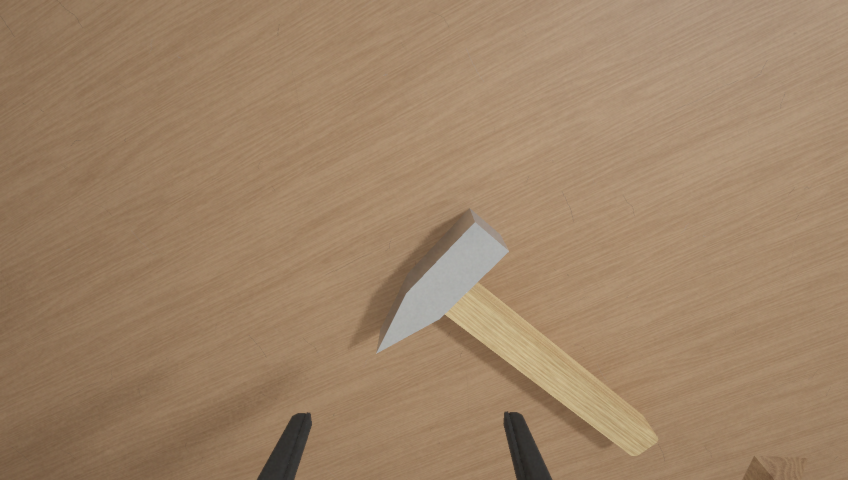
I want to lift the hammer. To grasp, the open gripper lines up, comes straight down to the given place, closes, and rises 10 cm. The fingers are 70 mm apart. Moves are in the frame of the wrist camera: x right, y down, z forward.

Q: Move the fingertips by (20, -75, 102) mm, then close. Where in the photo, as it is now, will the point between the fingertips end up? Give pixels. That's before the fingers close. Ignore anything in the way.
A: (445, 223)

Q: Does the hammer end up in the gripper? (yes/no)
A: no

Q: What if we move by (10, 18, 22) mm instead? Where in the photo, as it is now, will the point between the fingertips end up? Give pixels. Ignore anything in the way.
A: (433, 437)

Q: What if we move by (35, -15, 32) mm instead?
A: (488, 351)
